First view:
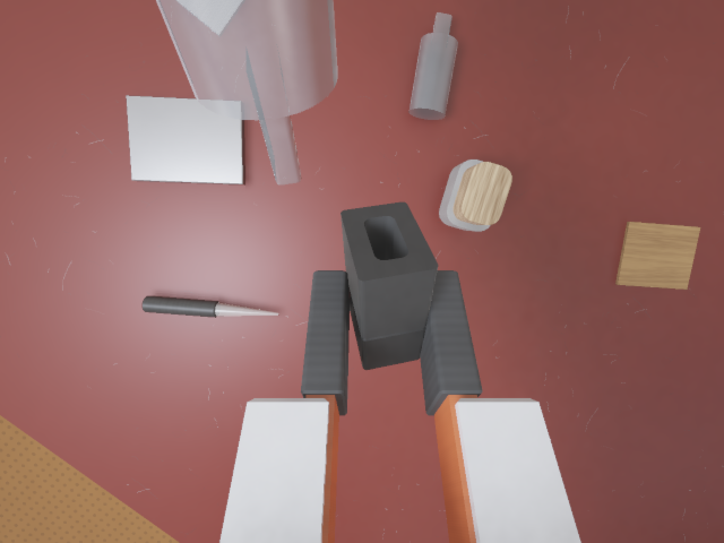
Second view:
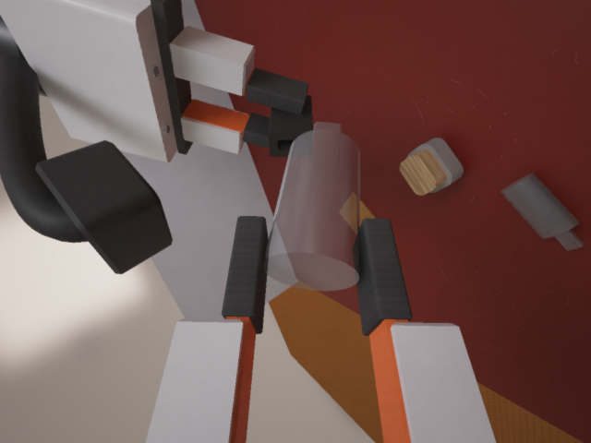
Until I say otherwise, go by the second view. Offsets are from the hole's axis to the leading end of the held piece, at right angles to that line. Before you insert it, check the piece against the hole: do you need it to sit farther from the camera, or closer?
Farther
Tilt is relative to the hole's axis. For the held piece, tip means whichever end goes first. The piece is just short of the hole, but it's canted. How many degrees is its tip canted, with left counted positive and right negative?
-7°
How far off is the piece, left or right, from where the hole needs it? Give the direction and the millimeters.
18.7 mm right
